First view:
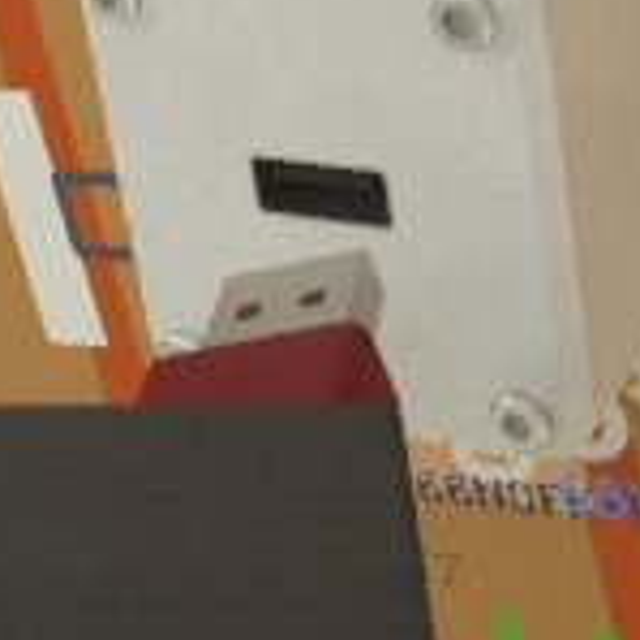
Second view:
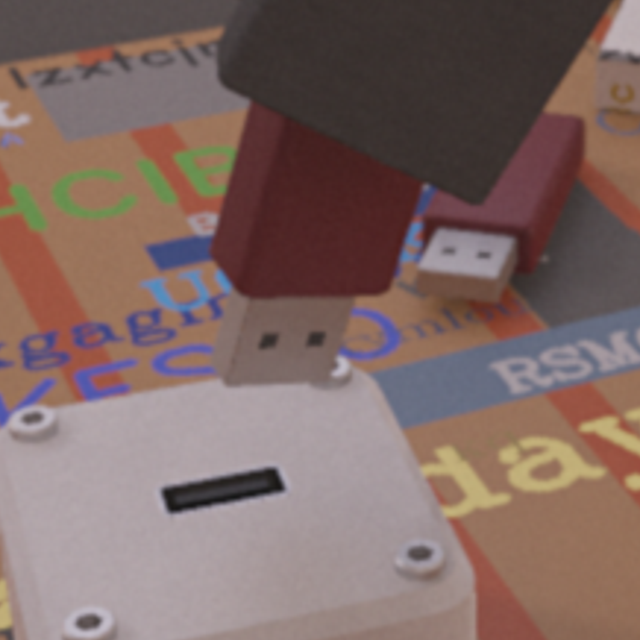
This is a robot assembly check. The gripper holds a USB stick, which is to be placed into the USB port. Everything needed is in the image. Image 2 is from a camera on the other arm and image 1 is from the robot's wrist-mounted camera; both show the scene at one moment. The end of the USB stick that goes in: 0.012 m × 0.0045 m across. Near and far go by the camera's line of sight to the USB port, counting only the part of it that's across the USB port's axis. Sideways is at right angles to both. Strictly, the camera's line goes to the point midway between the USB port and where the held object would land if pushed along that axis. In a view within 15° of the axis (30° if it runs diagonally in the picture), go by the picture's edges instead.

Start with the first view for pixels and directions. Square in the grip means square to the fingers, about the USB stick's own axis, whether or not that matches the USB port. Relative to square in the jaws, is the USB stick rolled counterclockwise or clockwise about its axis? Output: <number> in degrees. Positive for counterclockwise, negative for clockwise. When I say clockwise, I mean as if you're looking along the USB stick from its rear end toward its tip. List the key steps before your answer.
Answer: Across its tip, its midline runs from (234, 298) to (377, 269)
Square in the fingers, that would run from (229, 273) to (382, 295)
So it's rolled about 23° counterclockwise
So: 23

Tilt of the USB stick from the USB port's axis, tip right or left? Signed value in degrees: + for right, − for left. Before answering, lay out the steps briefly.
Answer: Tip at (305, 284)
10 mm back along its center line: (280, 365)
If it were straight, that would be at (241, 355)
The difference has a component of 35.4 px right
At about 13.93 px/mm, that's 35.4 / 13.93 = 2.5 mm
Its rear end leans asin(2.5 / 10) = 14° that way, so its tip points left
So: -14

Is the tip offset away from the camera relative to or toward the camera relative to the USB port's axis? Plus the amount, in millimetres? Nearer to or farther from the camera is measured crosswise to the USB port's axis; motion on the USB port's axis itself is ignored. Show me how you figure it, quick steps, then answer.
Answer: The first view: tip at (305, 284), USB port at (320, 192)
The second view: tip at (269, 373), USB port at (223, 490)
Let g be the gap along the axis, d the offset away from the first view's camera, and s the offset to the right in the first view
s ≈ 4.1 mm
In the first view it looks 5.9 mm out along the axis: 0.67 g + 0.74 d - 0.01 s = 5.9
In the second view it looks 11.4 mm out along the axis: 0.81 g - 0.48 d - 0.34 s = 11.4
Solving: g = 13.4 mm, d = -4.1 mm
So: 4.1 mm toward

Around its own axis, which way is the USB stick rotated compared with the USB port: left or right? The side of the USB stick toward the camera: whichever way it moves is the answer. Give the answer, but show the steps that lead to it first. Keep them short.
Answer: Across its tip, its midline runs from (234, 298) to (377, 269)
Matched to the USB port, that would run from (230, 286) to (381, 282)
So it's rolled about 11° left
So: left
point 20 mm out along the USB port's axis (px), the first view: (198, 320)
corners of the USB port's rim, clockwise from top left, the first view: (250, 156), (383, 173), (392, 228), (260, 210)
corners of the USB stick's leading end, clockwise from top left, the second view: (207, 363), (312, 359), (330, 384), (224, 389)
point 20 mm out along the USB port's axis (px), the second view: (209, 328)
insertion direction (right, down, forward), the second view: [-0.03, 0.84, 0.54]
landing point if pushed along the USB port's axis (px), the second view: (277, 479)
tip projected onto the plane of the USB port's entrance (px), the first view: (381, 199)
